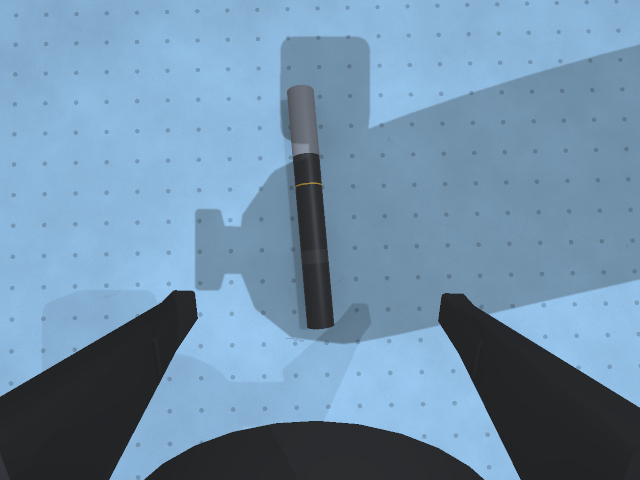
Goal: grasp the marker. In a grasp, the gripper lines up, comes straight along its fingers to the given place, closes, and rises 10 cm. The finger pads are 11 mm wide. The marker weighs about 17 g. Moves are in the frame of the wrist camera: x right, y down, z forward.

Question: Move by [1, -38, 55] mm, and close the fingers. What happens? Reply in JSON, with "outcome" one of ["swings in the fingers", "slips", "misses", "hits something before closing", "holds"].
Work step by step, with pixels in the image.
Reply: Open fingertips: [233, 221] and [406, 223]
Their height above the table: 11 mm
Way in: clear.
The fingers overlap it by 8 mm from their tips.
Width at the pads: 15 mm
Once gripped, the pads press on it about 15° from head-on.
Weight: about 17 g
Center of mass: [310, 206]
The pads can hold that.
Answer: {"outcome": "holds"}

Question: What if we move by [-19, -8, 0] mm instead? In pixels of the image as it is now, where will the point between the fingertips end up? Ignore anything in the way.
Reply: [273, 288]

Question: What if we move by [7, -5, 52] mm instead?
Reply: [330, 279]
